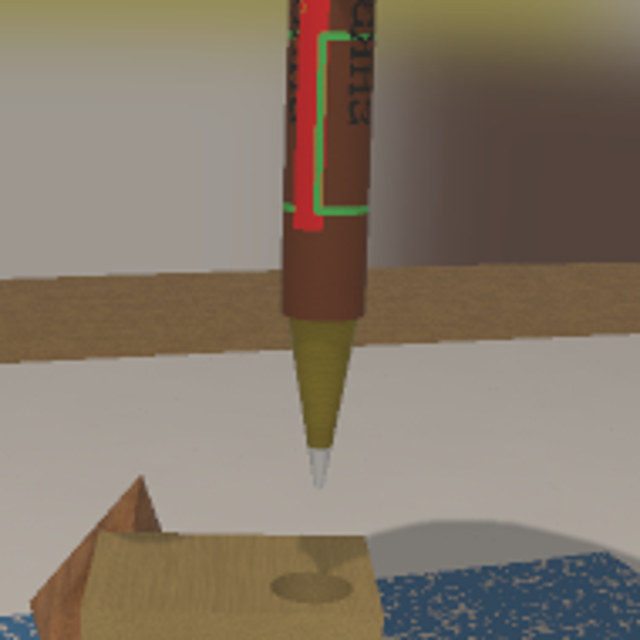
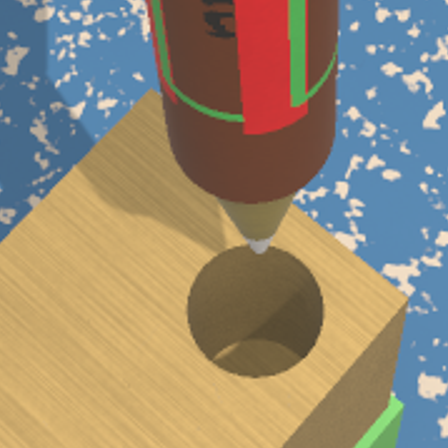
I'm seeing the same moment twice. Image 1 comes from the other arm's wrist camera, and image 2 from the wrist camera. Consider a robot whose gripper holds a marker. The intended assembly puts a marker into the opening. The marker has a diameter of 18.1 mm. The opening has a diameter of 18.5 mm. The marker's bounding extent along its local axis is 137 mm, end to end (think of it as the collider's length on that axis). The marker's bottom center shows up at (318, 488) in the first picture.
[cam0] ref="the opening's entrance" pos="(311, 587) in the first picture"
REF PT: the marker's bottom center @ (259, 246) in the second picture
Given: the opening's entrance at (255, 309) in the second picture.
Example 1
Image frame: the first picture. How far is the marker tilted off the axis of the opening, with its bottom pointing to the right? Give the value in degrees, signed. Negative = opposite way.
1
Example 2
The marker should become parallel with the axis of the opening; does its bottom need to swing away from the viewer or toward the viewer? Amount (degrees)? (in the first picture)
Away, 1°
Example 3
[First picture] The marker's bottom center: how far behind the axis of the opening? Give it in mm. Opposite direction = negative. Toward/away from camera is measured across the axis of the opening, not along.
0
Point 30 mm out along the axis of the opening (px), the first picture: (316, 460)
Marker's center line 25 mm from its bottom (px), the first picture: (321, 377)
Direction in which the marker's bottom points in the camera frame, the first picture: [-0.04, 0.97, 0.25]
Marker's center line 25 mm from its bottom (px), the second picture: (254, 172)
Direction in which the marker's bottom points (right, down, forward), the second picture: [0.06, 0.52, 0.85]
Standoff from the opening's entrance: 24 mm
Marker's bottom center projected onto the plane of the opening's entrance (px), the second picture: (260, 306)
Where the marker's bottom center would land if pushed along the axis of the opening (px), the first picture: (315, 587)
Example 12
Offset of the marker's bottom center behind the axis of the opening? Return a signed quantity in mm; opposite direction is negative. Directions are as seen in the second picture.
0
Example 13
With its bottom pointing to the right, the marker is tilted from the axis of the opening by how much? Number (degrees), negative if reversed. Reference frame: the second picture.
1
